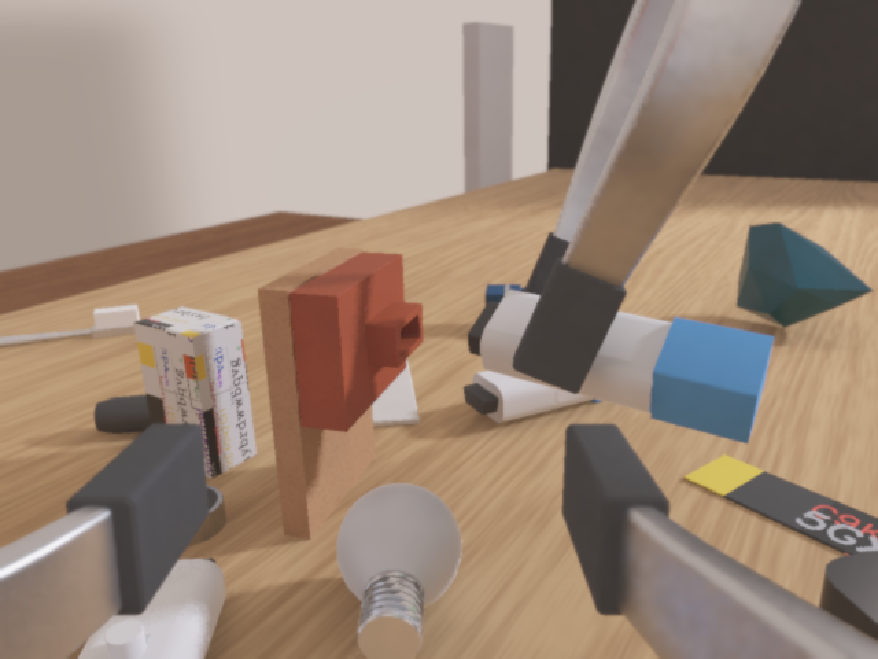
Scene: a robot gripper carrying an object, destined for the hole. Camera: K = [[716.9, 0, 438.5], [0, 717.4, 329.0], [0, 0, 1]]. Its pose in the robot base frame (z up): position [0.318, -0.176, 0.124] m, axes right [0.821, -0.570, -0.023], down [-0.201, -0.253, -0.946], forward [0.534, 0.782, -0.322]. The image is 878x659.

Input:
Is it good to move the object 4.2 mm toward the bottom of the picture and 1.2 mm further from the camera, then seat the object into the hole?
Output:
Not yet. Swing the object's back end 8.3° toward the top of the picture and 9.9° further from the camera, pivoting on its leading end. Roll it 26.8° clockwise, as seen from its back end. Then make that move, and guide it straight in.

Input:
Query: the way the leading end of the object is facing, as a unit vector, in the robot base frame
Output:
[-0.44, 0.90, 0.08]

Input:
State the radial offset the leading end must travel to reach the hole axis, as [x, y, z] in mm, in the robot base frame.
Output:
[-0.3, -0.2, -4.3]

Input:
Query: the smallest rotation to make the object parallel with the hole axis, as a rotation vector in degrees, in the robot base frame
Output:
[-4, -3, 12]

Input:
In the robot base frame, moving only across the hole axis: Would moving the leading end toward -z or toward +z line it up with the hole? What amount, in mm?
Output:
-z, 4.3 mm
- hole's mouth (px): (410, 334)
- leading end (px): (479, 325)
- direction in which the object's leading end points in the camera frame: [-0.87, -0.21, 0.44]
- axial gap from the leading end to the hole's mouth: 20.8 mm
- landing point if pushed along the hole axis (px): (410, 319)
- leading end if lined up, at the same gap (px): (479, 339)
